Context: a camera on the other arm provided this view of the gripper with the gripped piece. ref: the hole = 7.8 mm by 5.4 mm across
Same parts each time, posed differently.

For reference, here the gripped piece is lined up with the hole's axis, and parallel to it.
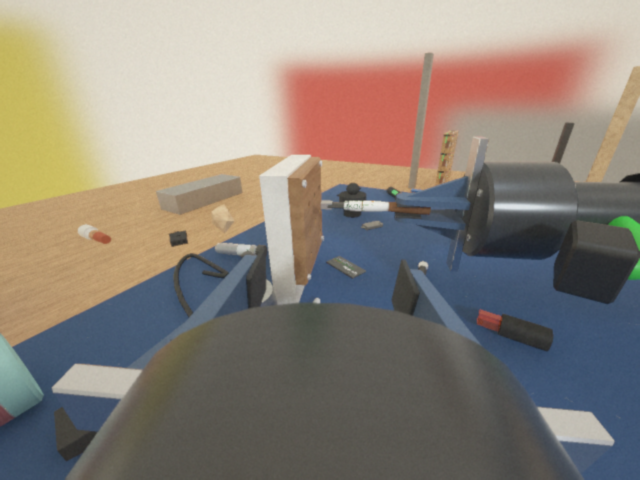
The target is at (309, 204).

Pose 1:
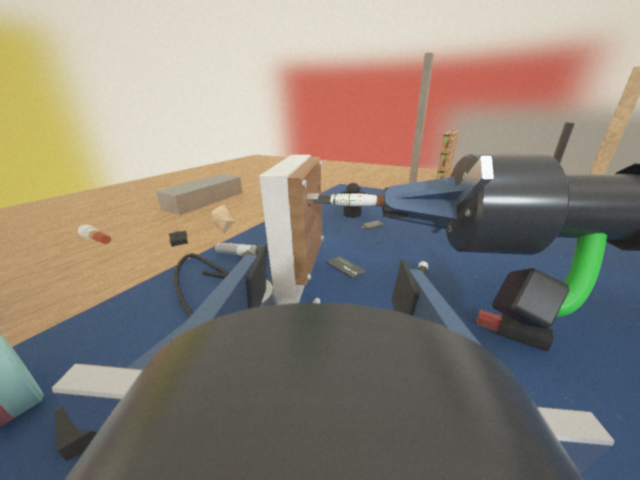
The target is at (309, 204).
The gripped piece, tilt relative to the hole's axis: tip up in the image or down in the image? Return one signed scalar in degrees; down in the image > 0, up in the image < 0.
0
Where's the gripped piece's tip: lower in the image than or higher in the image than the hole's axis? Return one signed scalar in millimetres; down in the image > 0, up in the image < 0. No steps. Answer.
-4.6
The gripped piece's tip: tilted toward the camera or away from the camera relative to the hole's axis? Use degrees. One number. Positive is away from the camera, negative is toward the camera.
0
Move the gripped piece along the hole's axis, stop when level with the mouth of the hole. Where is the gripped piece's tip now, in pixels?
(307, 198)
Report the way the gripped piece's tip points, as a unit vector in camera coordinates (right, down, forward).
[-0.99, -0.05, 0.15]

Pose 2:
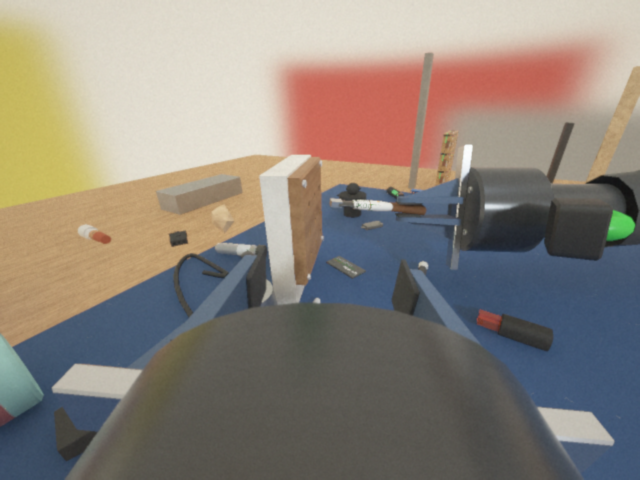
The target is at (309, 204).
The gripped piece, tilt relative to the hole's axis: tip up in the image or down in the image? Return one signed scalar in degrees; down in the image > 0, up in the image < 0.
-2
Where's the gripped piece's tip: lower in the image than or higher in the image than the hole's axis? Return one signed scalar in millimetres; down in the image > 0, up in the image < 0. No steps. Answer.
-1.9
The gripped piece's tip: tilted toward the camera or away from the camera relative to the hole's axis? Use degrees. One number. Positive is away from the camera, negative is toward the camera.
-21
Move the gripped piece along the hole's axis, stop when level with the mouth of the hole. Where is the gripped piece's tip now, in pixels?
(309, 202)
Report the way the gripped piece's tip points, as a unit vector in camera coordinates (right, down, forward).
[-0.98, -0.04, -0.22]

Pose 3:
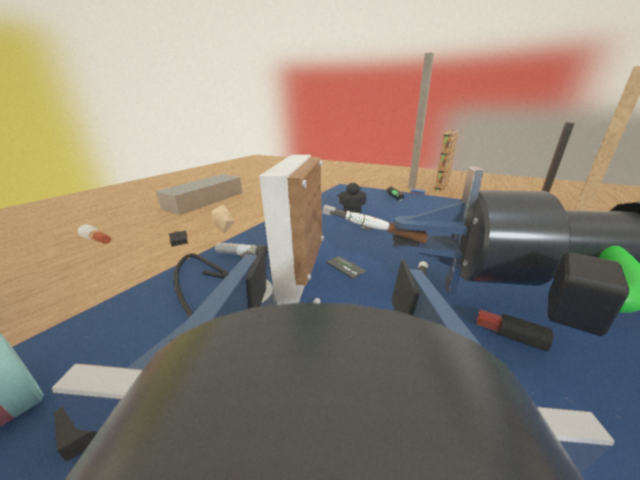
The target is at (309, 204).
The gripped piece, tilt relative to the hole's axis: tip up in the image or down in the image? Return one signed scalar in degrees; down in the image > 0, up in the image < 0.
-14
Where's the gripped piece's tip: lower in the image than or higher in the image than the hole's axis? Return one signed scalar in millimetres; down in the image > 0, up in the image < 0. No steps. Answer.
3.3
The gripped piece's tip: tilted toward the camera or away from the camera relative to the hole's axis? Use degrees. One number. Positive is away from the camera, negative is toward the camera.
-5
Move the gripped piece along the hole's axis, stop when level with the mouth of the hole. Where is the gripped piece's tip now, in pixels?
(308, 208)
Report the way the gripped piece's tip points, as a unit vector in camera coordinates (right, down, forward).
[-0.96, -0.27, 0.04]
